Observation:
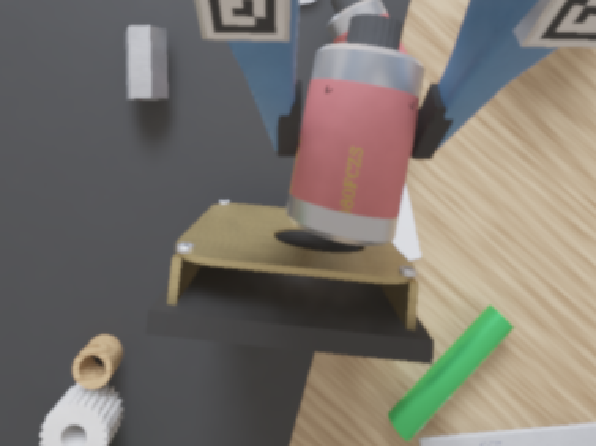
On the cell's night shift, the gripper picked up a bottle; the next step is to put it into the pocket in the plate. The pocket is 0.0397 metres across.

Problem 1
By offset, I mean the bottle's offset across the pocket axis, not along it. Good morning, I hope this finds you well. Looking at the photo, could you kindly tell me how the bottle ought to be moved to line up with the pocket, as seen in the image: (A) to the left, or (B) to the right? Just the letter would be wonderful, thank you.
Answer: A
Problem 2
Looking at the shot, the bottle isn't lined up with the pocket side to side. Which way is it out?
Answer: Right
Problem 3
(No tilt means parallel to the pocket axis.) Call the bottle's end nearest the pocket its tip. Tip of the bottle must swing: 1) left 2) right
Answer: 2
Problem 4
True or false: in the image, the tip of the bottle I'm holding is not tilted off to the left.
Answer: False
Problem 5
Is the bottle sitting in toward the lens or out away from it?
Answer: in
